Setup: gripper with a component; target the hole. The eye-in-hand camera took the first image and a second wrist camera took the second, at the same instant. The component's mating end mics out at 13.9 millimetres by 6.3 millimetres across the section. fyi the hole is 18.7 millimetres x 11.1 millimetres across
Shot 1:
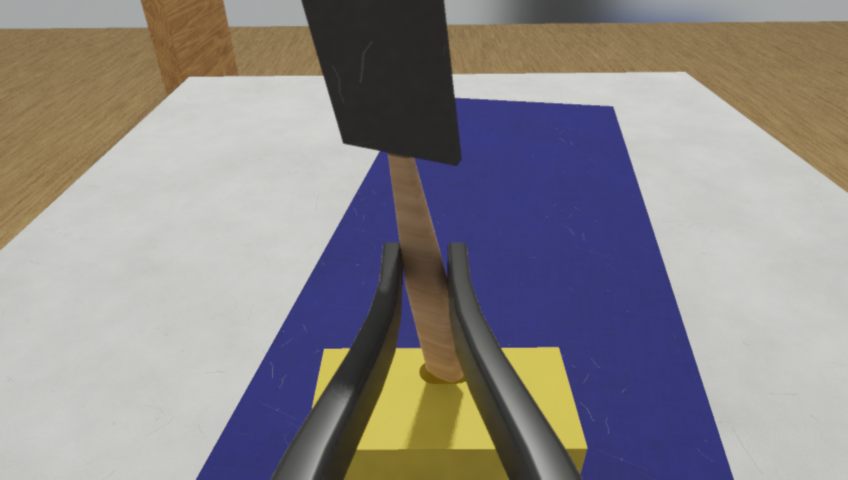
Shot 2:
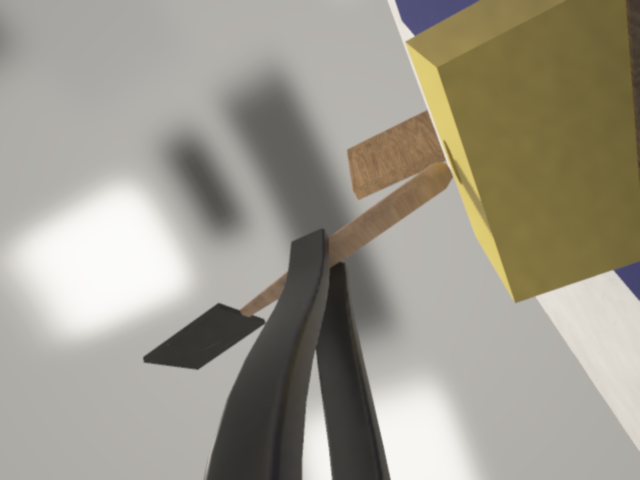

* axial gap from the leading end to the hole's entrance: 2.6 mm
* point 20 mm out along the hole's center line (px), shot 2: [401, 185]
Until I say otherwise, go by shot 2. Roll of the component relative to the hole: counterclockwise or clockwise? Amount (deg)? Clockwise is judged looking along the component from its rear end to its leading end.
clockwise, 28 deg
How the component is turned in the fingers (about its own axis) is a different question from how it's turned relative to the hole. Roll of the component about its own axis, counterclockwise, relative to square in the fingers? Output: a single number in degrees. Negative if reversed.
-27
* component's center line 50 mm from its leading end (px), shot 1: [426, 281]
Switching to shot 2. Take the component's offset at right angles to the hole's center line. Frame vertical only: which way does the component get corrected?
Toward the top
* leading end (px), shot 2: [448, 170]
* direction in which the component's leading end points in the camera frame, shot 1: [0.14, 0.71, 0.69]
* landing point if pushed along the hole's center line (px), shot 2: [455, 166]
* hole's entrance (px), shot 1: [445, 371]
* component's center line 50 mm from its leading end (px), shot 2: [335, 249]
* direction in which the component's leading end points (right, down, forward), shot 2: [0.80, -0.57, -0.18]
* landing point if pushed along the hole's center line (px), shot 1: [445, 380]
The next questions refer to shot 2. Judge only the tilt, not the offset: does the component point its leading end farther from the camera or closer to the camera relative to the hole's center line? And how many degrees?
farther, 5 deg
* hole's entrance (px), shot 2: [452, 162]
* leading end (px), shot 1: [446, 375]
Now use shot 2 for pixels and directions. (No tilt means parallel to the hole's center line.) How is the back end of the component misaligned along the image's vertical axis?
Tilted down
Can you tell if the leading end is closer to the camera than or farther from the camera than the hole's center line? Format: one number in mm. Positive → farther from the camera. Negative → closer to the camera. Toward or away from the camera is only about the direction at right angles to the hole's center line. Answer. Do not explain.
-3.5
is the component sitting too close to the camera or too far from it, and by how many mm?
too close to the camera, 3.5 mm
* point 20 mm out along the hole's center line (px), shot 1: [446, 330]
